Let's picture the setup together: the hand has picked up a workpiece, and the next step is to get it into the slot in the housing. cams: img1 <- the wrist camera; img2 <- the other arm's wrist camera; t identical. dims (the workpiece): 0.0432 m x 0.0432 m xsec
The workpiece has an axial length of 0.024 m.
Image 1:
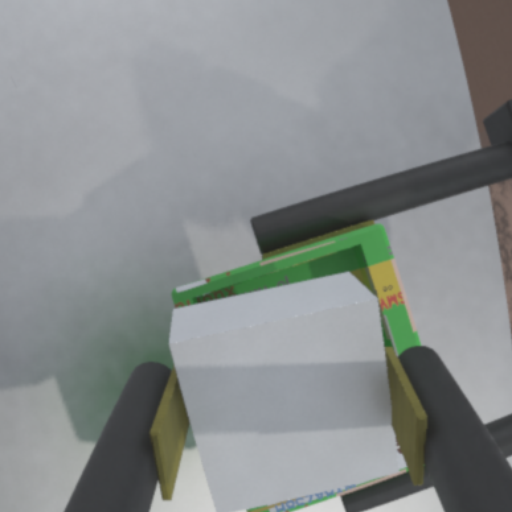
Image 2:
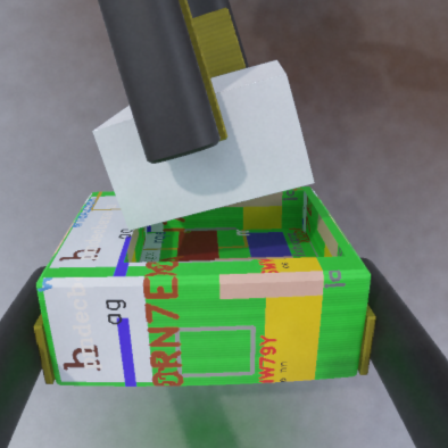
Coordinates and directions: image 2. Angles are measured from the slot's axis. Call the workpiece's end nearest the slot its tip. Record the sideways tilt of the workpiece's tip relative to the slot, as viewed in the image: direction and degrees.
Right, 16°
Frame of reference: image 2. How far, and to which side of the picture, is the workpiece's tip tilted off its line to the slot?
16° to the right
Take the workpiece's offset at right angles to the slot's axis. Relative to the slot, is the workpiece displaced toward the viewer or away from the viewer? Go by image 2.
Away from the viewer
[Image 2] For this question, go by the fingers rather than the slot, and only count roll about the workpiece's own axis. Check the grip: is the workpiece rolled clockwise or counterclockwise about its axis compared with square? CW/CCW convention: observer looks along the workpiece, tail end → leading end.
counterclockwise
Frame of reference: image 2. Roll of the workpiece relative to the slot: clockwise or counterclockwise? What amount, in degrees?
6° clockwise
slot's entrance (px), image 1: (304,355)
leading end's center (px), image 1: (278,371)
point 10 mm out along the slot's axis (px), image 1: (308,359)
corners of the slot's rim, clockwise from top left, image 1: (191,298), (360,243), (412,407), (248,464)
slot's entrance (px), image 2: (229,220)
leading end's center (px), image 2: (224,178)
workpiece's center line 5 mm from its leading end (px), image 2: (218,160)
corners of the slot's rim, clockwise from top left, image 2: (144,194), (303,190), (345,256), (123,262)
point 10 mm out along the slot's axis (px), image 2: (229,181)
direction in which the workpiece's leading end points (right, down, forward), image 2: [0.28, 0.89, 0.35]
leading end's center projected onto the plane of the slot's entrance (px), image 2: (224,209)
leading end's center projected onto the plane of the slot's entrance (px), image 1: (276,367)
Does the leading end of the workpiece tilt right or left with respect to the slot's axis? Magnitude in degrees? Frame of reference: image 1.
4° left
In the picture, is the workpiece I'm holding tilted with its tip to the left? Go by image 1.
Yes
